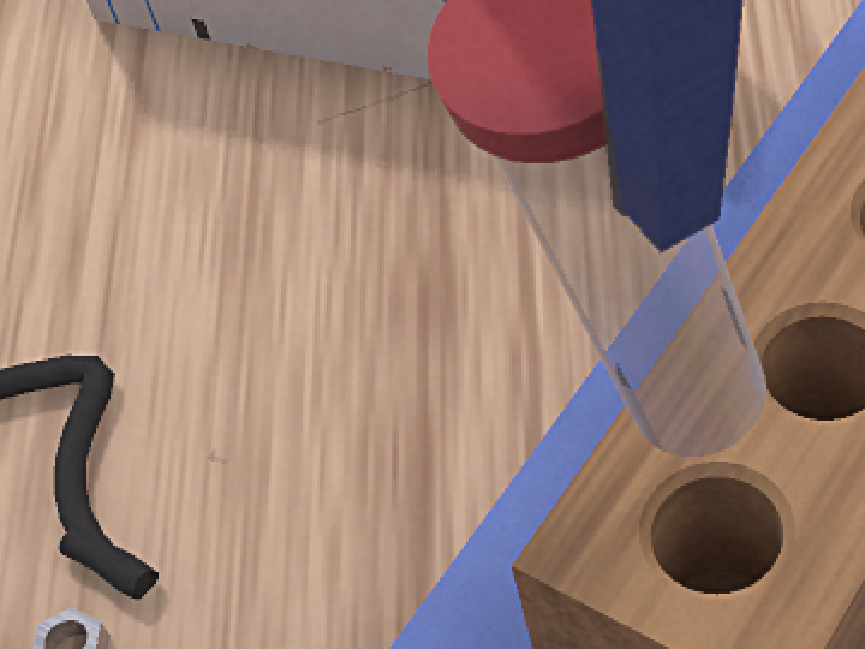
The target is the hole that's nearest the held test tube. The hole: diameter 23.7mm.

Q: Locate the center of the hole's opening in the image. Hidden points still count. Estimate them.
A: (716, 528)
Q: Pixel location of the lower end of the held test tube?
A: (699, 396)
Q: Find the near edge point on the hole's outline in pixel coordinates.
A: (719, 589)
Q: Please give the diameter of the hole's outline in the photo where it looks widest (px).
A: 133 px
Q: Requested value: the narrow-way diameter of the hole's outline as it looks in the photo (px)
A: 117 px
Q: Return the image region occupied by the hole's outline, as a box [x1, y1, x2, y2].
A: [650, 471, 783, 588]
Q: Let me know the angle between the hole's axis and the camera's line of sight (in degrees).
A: 28°
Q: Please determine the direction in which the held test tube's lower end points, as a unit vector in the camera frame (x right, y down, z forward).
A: [0.16, 0.44, 0.88]
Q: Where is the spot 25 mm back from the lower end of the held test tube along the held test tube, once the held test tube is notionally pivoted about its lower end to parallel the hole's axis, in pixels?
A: (694, 301)
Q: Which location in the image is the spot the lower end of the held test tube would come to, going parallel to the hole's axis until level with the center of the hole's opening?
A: (705, 537)
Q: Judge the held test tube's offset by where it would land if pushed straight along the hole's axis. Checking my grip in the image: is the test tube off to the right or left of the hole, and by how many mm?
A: Left, 2.0 mm
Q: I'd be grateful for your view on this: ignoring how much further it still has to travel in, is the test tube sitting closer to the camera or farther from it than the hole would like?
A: closer
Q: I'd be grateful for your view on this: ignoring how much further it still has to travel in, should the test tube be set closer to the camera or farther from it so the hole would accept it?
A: farther
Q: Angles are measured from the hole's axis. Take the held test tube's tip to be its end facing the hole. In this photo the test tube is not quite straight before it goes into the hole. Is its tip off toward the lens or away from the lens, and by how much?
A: Away from the lens, 6°
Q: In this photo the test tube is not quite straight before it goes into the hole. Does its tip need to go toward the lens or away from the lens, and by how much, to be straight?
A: Toward the lens, 6°
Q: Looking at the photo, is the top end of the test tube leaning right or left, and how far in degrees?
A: Left, 10°
